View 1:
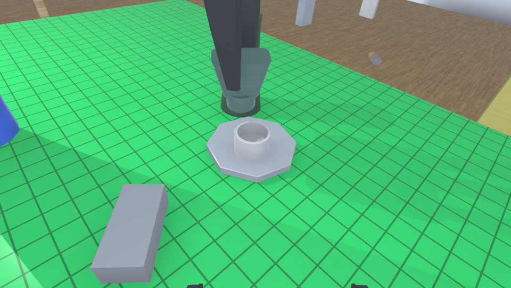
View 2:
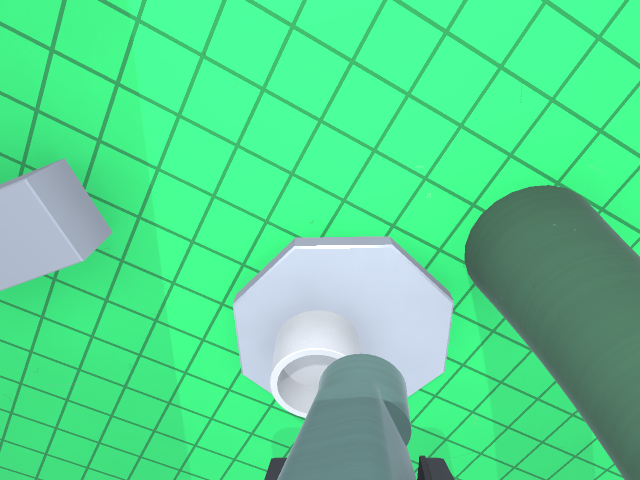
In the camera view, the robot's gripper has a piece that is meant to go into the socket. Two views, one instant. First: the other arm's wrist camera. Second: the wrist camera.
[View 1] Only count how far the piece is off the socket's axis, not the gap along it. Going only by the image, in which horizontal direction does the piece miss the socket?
Leftward

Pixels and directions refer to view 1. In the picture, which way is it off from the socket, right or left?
left

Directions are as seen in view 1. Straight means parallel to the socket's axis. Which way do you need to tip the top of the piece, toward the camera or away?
away

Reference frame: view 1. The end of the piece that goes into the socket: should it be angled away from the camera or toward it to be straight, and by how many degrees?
Toward the camera, 4°

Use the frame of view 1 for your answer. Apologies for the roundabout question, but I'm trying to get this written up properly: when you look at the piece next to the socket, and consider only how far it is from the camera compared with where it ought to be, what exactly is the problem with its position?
It's too far from the camera
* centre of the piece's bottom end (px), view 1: (240, 104)
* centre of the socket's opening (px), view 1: (252, 131)
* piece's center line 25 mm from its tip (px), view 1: (240, 84)
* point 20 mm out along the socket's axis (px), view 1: (253, 116)
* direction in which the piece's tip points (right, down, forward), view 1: [-0.04, 0.70, 0.71]
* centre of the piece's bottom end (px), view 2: (362, 385)
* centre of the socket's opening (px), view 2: (317, 385)
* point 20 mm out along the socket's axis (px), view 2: (316, 425)
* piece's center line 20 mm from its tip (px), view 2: (362, 433)
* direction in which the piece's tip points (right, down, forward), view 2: [0.09, -0.43, 0.90]
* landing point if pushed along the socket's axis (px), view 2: (358, 348)
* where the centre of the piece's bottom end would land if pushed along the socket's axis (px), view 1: (240, 119)
